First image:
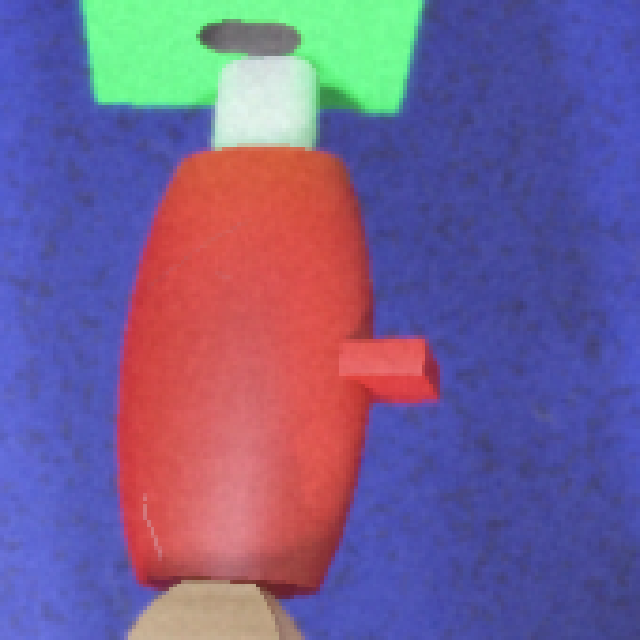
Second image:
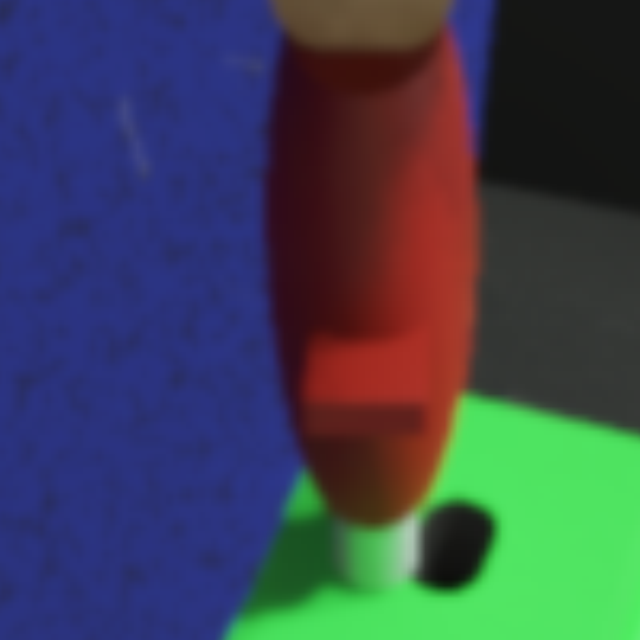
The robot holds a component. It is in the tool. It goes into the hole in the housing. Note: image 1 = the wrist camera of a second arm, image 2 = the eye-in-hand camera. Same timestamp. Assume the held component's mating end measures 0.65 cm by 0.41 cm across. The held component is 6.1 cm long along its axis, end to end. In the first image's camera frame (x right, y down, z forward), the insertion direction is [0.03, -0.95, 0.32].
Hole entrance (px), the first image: [249, 38]
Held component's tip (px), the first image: [269, 72]
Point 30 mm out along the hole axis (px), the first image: [234, 510]
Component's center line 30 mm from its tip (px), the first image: [231, 533]
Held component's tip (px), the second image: [376, 544]
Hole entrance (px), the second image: [451, 545]
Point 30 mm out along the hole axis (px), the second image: [465, 104]
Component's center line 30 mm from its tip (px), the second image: [366, 77]
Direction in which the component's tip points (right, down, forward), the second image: [0.01, 0.63, 0.78]
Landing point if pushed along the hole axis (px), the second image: [376, 548]
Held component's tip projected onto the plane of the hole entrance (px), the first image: [270, 67]
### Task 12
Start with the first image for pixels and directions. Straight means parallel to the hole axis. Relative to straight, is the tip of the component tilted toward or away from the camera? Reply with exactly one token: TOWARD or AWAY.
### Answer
TOWARD
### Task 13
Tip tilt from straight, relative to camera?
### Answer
1.6° toward the camera.
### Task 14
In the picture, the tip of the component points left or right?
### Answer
right
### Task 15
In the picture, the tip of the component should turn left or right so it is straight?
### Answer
left
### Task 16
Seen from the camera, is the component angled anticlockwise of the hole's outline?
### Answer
Yes
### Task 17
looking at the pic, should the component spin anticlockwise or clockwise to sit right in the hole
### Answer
clockwise
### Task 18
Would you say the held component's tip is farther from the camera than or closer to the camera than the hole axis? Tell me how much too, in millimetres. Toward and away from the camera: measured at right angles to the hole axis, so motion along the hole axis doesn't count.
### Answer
Farther, 3.6 mm
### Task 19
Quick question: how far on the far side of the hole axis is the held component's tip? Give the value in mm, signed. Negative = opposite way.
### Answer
+3.6
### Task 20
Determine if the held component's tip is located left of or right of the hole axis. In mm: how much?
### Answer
Right, 1.3 mm
